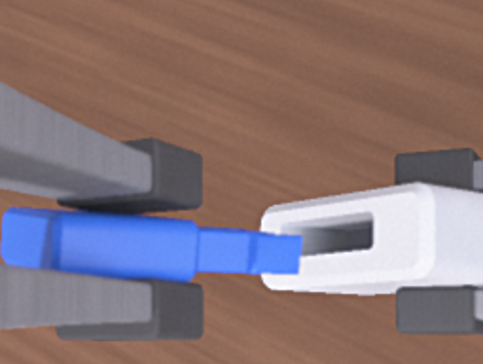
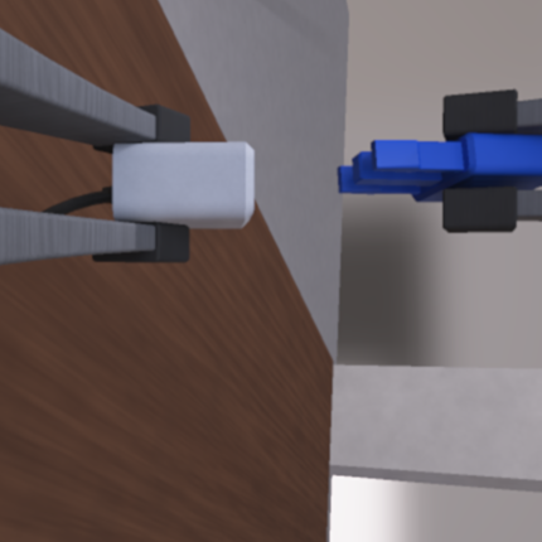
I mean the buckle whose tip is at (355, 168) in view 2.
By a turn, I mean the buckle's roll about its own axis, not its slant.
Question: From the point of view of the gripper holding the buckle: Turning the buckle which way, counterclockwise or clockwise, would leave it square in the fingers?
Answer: counterclockwise
